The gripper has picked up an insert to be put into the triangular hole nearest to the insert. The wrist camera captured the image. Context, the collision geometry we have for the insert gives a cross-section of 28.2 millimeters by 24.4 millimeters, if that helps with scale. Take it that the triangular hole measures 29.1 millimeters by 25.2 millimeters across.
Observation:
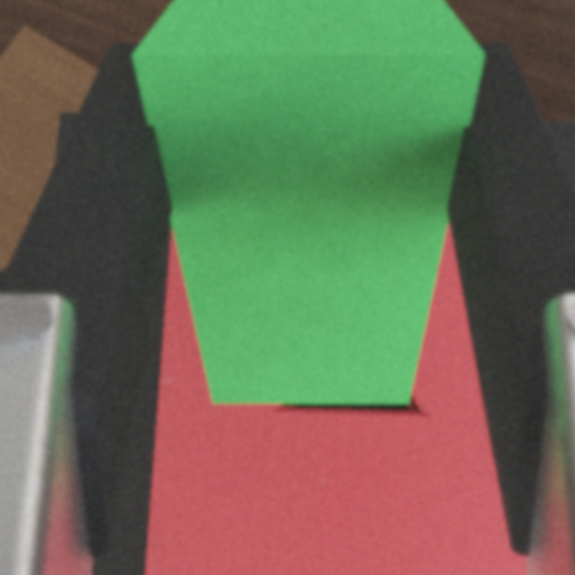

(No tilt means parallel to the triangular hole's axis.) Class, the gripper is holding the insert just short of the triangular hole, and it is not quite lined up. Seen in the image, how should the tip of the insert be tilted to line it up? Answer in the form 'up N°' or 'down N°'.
up 10°

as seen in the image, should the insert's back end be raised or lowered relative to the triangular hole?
it should be lowered.

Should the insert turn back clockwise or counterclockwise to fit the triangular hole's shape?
clockwise

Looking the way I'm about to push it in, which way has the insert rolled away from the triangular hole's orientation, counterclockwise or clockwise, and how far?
Counterclockwise, 2°.

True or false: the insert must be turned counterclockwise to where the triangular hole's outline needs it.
False

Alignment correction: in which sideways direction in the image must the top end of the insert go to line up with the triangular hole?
Left

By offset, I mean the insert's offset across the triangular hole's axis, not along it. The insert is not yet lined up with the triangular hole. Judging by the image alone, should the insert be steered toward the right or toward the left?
Toward the right

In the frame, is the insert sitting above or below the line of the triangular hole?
Below

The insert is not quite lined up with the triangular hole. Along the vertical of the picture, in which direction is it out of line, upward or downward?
Downward

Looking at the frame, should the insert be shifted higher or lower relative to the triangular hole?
Higher
